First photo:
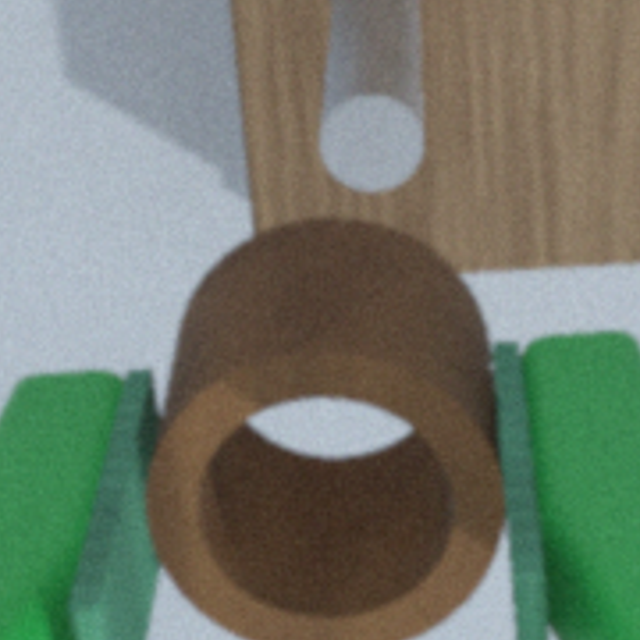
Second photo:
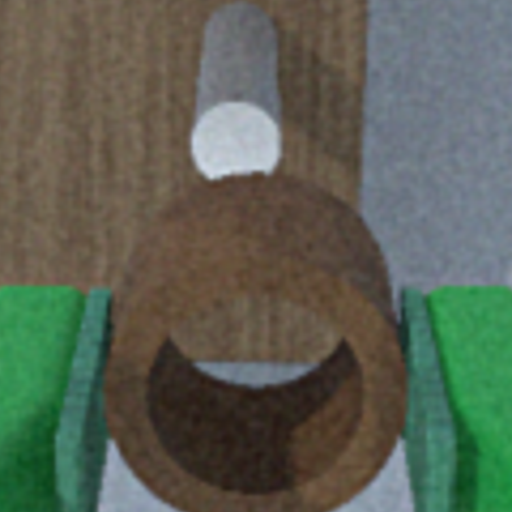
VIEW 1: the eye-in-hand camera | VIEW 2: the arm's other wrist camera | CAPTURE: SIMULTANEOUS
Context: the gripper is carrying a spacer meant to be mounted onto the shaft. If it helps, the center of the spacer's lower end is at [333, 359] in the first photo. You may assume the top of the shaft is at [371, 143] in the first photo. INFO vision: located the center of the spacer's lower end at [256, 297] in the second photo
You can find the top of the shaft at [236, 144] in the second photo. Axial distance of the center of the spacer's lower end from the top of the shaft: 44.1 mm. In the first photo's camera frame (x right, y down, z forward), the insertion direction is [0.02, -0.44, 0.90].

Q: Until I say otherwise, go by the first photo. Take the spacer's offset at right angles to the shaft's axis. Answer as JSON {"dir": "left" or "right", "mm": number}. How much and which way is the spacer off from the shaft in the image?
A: {"dir": "left", "mm": 2}
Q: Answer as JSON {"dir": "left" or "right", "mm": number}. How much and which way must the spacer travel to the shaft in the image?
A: {"dir": "right", "mm": 2}
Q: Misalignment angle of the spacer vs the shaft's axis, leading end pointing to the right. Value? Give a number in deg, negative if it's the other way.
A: 0
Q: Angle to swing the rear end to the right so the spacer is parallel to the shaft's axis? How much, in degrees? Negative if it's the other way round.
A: 0
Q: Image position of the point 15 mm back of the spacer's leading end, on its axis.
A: [328, 462]
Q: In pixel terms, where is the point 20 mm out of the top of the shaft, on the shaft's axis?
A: [368, 231]
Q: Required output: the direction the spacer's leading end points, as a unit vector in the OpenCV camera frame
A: [0.02, -0.44, 0.90]
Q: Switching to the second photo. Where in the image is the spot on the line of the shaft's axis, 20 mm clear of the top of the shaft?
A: [233, 202]
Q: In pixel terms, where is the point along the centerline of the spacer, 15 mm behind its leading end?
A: [256, 366]
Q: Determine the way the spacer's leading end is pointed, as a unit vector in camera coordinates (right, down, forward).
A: [0.00, -0.22, 0.98]
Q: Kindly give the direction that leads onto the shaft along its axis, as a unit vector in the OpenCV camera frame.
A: [0.00, -0.22, 0.98]
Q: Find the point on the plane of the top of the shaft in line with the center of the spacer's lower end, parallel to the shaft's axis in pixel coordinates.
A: [256, 150]
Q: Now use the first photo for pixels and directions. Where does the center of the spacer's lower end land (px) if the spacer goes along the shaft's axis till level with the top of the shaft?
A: [346, 139]
